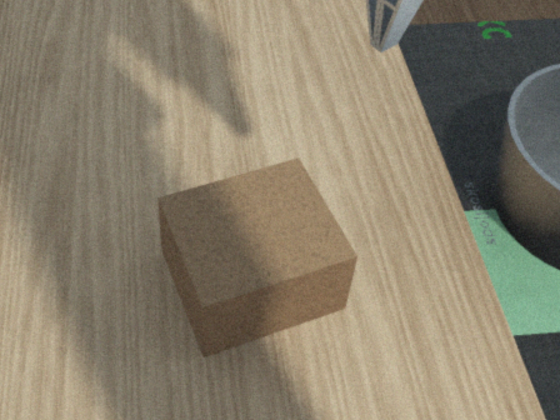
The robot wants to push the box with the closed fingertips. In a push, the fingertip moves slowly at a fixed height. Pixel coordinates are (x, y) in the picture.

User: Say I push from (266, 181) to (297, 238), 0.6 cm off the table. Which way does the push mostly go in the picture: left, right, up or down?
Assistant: down

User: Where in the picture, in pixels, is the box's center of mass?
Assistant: (252, 254)

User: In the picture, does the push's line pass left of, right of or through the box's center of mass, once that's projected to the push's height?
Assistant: Right of it

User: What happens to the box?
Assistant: It slides, and turns clockwise by about 30° (seen from above).
